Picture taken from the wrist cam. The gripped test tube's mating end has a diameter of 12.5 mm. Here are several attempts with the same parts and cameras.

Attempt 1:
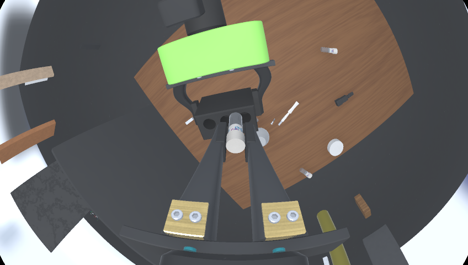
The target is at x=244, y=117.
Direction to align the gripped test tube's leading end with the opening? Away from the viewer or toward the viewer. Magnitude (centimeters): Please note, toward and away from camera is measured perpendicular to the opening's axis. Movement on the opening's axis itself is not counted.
Away, 0.56 cm

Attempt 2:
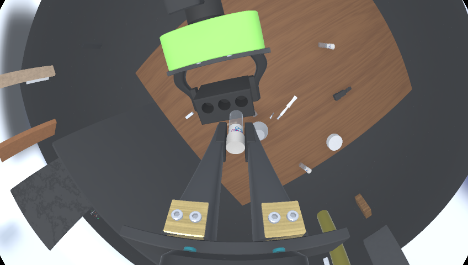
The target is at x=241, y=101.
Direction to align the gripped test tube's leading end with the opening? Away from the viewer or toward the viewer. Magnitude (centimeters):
Toward, 0.36 cm

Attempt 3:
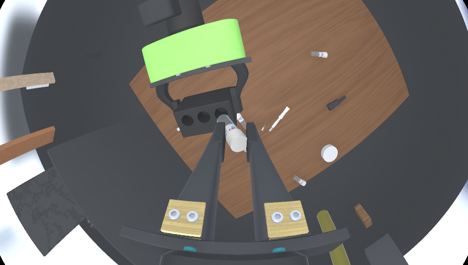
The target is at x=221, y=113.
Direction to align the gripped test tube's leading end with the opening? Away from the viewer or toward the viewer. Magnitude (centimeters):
Toward, 0.06 cm

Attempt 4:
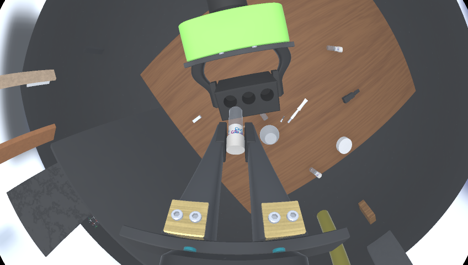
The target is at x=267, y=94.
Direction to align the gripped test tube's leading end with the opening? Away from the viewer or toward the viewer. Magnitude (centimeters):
Toward, 0.35 cm

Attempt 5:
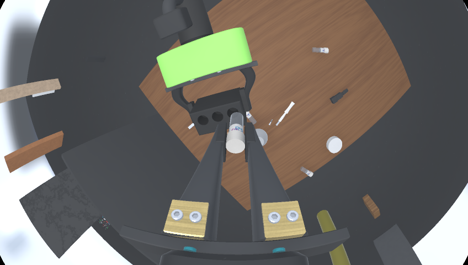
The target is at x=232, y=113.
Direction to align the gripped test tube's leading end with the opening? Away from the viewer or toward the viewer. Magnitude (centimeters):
Away, 1.14 cm

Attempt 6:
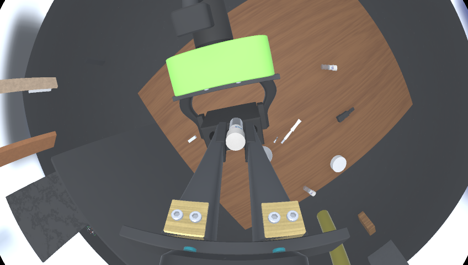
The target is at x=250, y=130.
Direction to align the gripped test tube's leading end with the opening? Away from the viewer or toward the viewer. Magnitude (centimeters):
Away, 1.09 cm

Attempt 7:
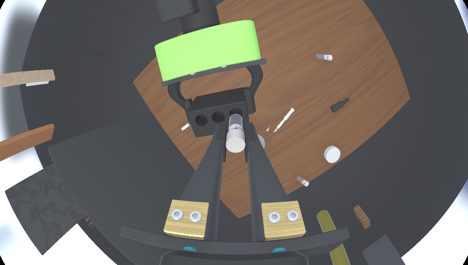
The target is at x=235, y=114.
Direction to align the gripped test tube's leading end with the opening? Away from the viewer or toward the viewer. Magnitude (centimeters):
0.00 cm

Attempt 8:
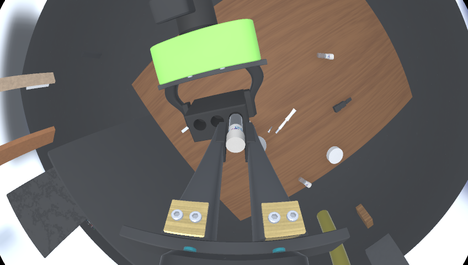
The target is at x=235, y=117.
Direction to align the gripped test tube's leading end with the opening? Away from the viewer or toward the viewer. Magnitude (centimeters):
0.00 cm
